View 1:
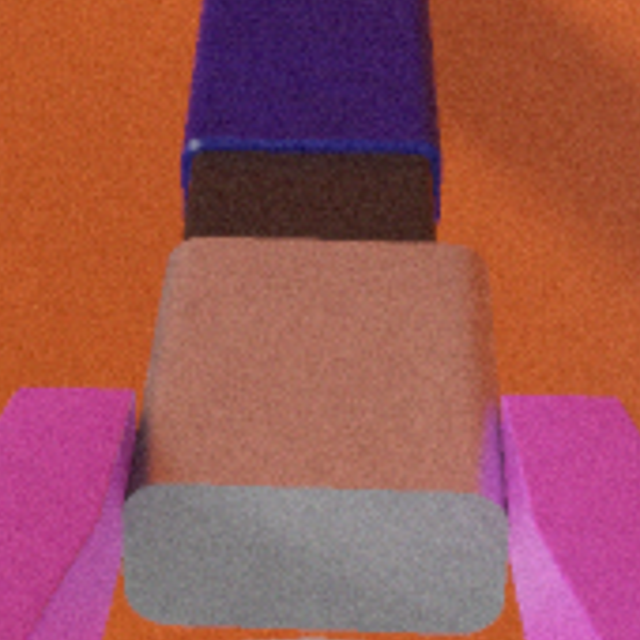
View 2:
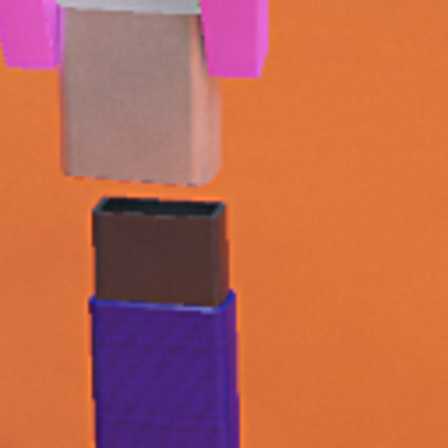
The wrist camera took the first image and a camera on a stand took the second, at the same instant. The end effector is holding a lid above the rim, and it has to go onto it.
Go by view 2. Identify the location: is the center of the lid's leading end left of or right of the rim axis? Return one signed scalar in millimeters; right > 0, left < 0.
-3.2
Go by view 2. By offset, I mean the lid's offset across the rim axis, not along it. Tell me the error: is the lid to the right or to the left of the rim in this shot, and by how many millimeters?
To the left, 3.2 millimeters
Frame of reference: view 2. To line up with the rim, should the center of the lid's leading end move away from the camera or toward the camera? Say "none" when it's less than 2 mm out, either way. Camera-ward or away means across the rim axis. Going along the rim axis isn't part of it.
away
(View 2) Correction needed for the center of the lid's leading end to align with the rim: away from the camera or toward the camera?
away
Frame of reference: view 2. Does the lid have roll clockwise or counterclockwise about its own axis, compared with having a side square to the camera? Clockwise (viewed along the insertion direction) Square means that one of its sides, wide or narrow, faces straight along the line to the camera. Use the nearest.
clockwise
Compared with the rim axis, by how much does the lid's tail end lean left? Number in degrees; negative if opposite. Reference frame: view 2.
-1
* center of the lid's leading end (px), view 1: (327, 303)
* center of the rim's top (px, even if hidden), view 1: (308, 292)
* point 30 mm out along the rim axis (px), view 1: (303, 509)
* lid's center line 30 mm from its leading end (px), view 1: (315, 531)
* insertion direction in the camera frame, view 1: [0.00, -0.48, 0.88]
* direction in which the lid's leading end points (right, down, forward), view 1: [0.02, -0.46, 0.89]
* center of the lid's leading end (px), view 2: (141, 169)
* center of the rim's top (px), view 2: (159, 207)
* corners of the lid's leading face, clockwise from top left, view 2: (76, 151), (225, 162), (207, 188), (56, 176)
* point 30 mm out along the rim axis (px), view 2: (154, 55)
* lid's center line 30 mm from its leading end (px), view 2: (138, 16)
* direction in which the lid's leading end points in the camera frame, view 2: [0.02, 0.96, 0.26]
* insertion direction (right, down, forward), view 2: [0.04, 0.97, 0.23]
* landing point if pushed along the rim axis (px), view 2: (142, 216)
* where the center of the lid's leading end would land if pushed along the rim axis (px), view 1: (328, 243)
